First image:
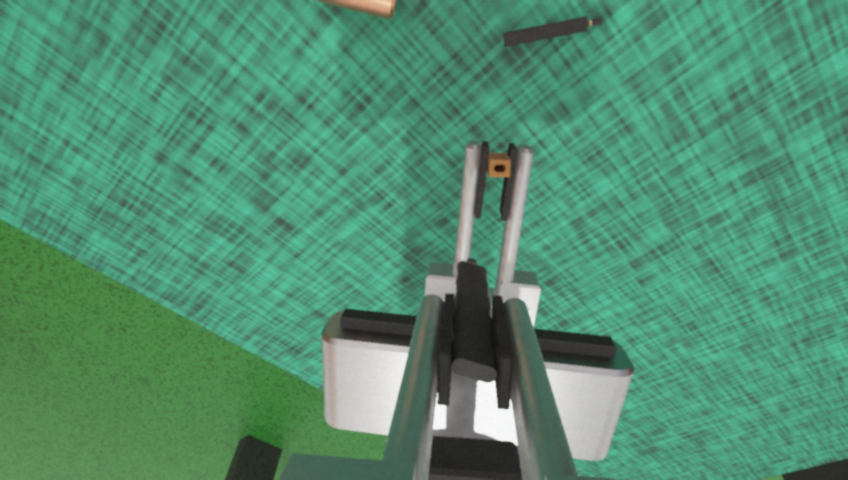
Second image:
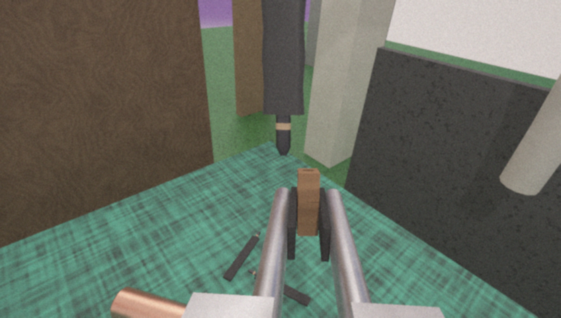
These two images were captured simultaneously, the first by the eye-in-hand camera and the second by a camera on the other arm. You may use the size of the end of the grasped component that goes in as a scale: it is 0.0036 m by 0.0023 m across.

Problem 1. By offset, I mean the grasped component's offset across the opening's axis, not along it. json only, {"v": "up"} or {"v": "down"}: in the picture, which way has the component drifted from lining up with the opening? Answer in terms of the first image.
{"v": "down"}
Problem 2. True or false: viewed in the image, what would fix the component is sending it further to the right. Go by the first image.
True
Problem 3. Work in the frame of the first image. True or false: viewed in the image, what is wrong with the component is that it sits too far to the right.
False
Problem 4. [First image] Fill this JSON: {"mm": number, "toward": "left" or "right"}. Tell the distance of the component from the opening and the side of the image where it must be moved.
{"mm": 9.1, "toward": "right"}
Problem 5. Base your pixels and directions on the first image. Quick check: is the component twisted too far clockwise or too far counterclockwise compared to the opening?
clockwise
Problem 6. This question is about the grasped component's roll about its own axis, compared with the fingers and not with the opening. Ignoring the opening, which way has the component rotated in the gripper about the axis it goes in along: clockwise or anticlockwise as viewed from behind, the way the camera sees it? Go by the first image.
clockwise
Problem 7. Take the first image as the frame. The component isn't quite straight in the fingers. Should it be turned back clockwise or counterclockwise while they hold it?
It should be turned back counterclockwise, 16 degrees.
